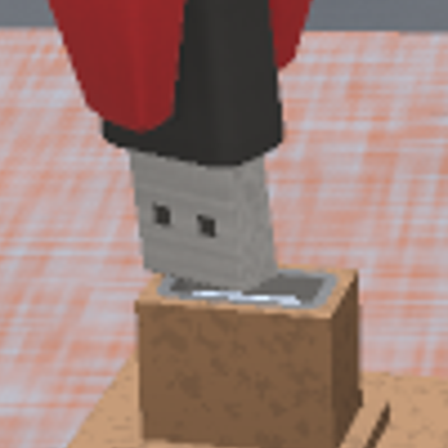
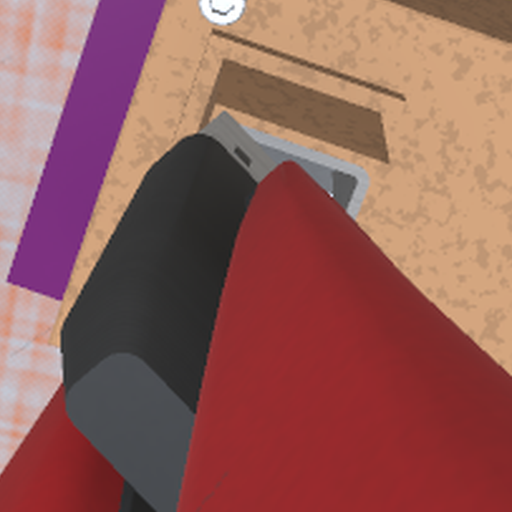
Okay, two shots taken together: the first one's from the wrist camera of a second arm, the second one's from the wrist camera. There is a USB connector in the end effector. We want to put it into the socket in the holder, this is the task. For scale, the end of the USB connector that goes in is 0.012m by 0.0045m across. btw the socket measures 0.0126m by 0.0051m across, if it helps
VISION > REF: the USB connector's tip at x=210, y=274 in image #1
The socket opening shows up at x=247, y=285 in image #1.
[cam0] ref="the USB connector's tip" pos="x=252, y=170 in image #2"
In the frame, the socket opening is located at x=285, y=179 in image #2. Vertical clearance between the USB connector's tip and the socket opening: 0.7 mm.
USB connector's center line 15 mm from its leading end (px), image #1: x=189, y=108
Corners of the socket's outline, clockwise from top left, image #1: x=185, y=266, x=327, y=278, x=311, y=304, x=167, y=292
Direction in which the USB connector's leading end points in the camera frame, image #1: [0.10, 0.97, 0.24]
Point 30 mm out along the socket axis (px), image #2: x=282, y=361
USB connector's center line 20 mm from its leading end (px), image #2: x=222, y=264
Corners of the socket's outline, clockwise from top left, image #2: x=230, y=132, x=359, y=177, x=340, y=225, x=212, y=180
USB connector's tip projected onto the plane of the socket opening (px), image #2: x=252, y=167
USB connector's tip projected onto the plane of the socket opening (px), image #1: x=211, y=282

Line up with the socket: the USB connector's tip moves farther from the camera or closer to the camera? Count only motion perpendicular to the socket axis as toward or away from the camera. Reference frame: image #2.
Farther

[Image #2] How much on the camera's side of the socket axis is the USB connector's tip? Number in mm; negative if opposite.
0.9

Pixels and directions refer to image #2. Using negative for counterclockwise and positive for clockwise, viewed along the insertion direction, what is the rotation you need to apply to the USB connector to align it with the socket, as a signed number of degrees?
-27°

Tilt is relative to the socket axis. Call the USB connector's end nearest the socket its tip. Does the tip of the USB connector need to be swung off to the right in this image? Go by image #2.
No.

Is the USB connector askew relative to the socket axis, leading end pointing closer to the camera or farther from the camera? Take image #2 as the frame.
Farther

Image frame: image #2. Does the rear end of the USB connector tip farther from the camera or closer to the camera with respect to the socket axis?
Closer

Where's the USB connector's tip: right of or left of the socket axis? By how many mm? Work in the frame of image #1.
3.1 mm left

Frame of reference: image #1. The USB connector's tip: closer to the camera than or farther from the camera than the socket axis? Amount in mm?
1.0 mm farther

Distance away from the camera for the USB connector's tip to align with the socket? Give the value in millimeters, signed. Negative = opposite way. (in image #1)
-1.0

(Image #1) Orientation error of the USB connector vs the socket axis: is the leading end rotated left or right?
Right

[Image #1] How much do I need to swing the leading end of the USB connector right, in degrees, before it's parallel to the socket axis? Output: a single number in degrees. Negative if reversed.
-5
